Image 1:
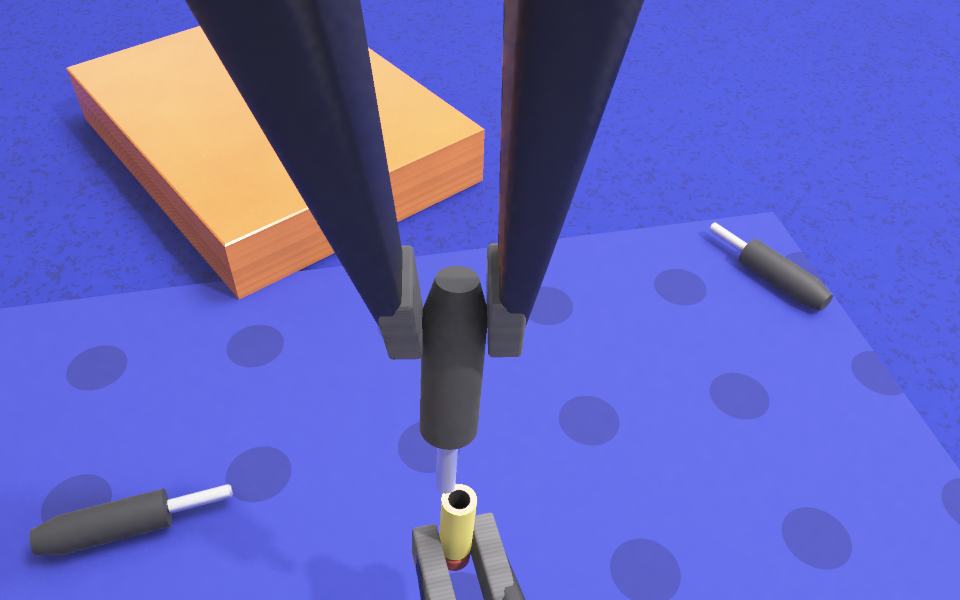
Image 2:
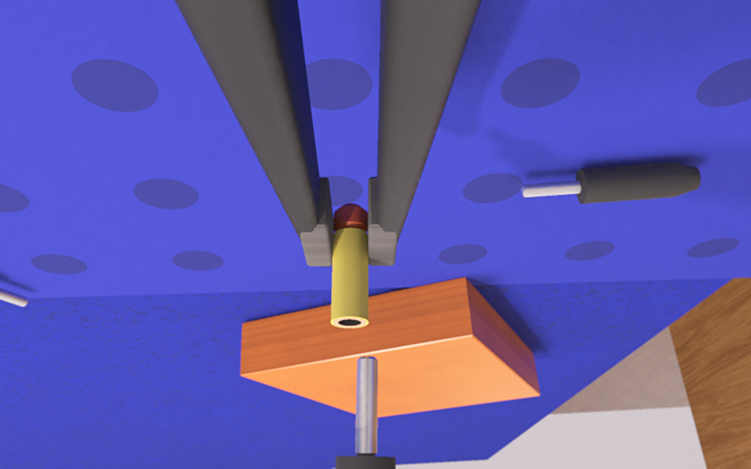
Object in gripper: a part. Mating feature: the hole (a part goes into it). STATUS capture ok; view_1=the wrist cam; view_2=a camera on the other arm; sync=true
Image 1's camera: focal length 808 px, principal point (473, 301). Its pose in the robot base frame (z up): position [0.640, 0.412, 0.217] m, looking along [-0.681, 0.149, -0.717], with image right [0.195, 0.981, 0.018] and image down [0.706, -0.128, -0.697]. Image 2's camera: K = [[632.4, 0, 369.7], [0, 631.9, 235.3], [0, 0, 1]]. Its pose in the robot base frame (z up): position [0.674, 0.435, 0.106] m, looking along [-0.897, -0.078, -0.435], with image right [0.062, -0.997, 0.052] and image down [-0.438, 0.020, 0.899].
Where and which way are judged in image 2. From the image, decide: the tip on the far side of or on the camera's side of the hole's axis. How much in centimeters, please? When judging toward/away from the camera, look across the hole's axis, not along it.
camera's side, 0.1 cm

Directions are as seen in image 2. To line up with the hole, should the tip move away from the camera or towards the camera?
away

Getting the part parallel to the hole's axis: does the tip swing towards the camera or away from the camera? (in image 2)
away

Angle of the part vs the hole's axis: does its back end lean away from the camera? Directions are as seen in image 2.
yes

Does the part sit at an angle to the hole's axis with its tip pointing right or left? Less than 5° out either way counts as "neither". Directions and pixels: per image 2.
neither

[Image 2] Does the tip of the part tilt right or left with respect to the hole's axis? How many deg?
right, 1°
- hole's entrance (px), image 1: (459, 499)
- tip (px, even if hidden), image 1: (445, 487)
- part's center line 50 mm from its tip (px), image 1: (456, 293)
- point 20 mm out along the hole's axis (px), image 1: (464, 443)
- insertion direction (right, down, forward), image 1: [-0.06, 0.71, 0.70]
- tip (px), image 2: (367, 357)
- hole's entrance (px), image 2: (349, 322)
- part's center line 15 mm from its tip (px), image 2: (366, 439)
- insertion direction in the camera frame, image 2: [0.00, -0.90, 0.43]
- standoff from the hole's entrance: 0.7 cm
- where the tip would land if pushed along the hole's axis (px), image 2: (367, 321)
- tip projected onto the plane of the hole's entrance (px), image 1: (443, 506)

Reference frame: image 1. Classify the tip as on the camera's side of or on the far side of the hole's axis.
camera's side

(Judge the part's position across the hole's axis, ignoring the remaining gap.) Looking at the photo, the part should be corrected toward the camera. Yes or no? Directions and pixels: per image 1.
No
